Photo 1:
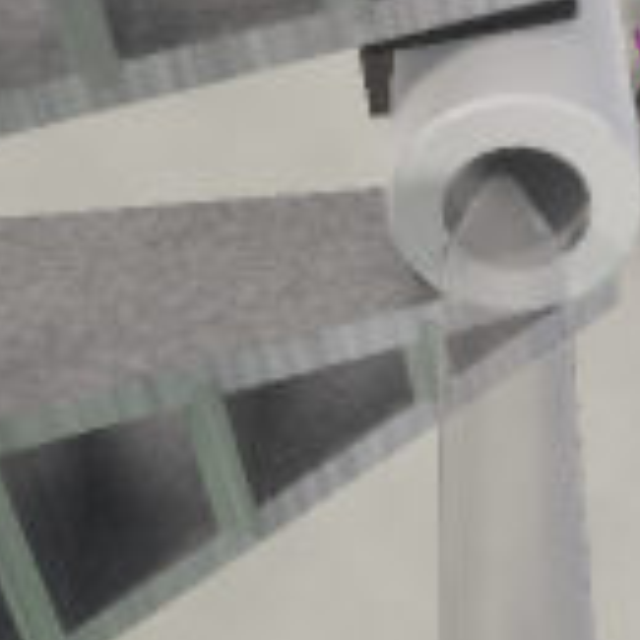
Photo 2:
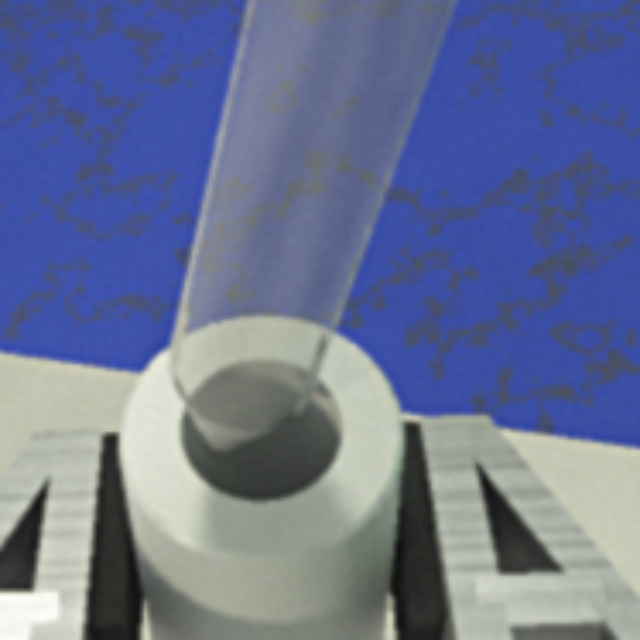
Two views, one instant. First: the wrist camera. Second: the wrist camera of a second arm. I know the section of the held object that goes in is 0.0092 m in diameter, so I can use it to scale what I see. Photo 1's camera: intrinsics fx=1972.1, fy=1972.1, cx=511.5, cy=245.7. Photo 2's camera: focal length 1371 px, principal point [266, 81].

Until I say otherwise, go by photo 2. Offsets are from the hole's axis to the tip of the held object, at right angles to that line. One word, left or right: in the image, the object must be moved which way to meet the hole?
right
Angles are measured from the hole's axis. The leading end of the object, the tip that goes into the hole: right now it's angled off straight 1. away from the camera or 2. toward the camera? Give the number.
1
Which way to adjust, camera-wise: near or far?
Far.
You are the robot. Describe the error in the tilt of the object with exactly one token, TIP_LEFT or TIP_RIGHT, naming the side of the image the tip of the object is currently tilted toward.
TIP_LEFT
